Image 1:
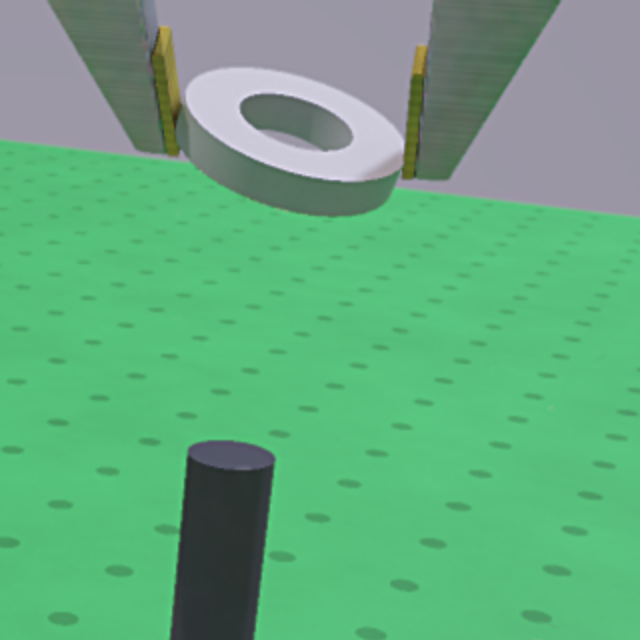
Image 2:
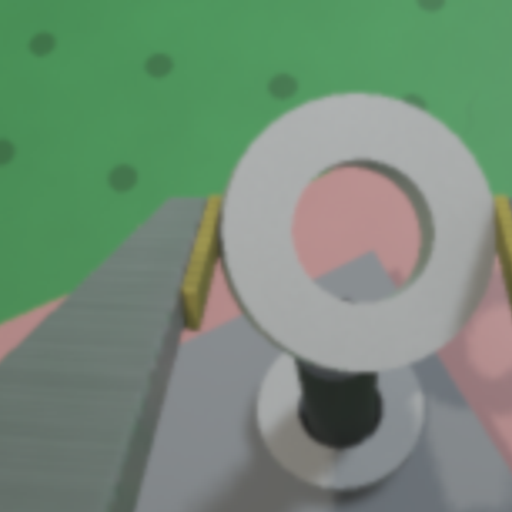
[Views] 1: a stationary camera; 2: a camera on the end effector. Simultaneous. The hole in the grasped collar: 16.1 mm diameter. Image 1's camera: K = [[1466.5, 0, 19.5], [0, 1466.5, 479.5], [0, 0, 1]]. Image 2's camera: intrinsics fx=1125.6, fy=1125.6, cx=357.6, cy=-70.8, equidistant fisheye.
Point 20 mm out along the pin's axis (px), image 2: (331, 294)
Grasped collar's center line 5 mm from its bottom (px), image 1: (294, 125)
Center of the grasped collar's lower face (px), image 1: (283, 158)
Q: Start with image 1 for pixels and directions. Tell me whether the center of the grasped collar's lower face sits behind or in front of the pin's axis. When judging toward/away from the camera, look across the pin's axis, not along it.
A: In front
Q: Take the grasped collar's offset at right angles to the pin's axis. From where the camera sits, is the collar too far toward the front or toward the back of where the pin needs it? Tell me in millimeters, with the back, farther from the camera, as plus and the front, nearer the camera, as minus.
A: -1.8 mm
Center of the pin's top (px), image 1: (231, 454)
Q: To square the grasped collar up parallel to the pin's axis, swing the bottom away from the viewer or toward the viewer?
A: Toward
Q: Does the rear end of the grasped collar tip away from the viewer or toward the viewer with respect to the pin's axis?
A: Toward
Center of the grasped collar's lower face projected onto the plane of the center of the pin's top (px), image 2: (355, 347)
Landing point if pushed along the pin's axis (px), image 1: (249, 460)
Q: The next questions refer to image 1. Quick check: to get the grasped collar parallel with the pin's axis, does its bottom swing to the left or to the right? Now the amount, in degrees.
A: 12° right
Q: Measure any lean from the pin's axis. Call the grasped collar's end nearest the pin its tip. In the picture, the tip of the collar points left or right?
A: left
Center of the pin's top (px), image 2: (334, 338)
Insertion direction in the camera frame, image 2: [0.00, 0.61, 0.79]
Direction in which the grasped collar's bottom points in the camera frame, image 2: [-0.24, 0.37, 0.90]
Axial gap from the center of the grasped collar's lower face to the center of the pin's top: 44.5 mm
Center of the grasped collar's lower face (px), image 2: (352, 236)
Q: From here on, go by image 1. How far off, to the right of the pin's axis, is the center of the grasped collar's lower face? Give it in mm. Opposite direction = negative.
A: 2.8
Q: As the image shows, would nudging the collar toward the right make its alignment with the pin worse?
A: Yes
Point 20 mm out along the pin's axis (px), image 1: (244, 325)
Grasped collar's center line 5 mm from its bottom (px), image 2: (362, 231)
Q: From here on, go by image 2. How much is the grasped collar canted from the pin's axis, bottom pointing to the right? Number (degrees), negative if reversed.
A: -13
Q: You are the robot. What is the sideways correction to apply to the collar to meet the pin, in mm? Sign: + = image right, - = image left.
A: -2.9 mm
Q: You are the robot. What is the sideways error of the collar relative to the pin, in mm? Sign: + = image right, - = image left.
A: +2.9 mm
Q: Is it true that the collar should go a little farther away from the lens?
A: Yes
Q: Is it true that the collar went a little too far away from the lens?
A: No
